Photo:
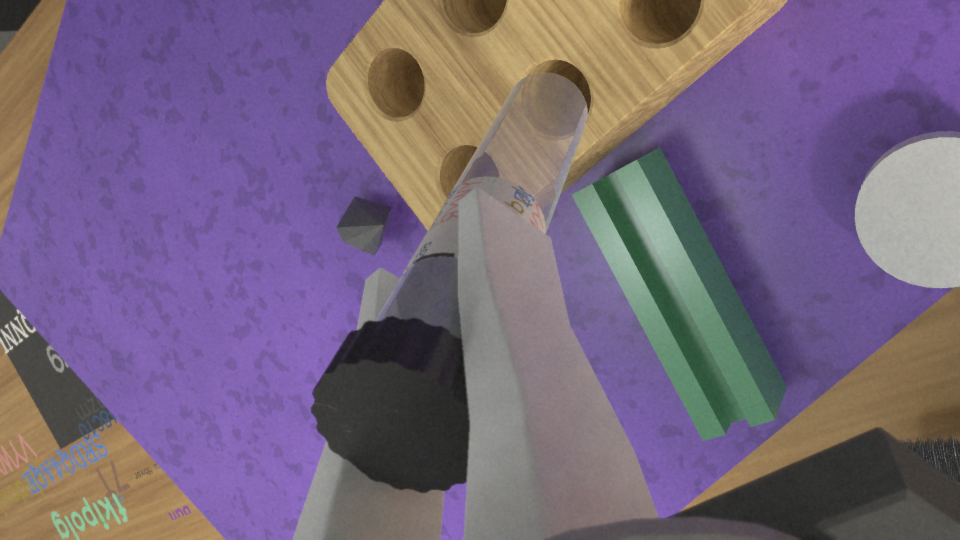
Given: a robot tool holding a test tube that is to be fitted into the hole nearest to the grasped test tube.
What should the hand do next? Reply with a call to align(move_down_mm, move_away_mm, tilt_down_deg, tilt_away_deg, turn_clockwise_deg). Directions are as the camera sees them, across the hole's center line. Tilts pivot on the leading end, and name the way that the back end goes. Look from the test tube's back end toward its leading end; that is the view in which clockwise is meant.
align(-2.3, 8.8, -19, 7, 0)
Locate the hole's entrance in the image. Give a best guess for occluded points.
(553, 98)
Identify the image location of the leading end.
(547, 110)
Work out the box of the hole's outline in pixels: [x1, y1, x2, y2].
[519, 59, 589, 136]
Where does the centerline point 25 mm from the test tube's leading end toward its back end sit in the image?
(525, 156)
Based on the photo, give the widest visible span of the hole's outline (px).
77
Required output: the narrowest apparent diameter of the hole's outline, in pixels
69
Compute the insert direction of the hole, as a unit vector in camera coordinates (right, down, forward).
[0.47, -0.28, 0.83]
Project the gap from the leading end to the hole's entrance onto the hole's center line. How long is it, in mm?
25.2 mm
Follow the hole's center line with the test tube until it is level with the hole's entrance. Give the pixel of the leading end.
(584, 99)
